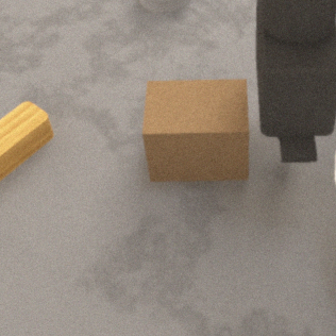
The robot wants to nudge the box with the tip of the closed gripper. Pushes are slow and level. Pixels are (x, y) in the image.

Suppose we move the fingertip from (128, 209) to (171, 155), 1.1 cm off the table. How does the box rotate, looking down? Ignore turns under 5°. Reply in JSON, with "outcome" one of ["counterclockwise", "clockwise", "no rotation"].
{"outcome": "clockwise"}
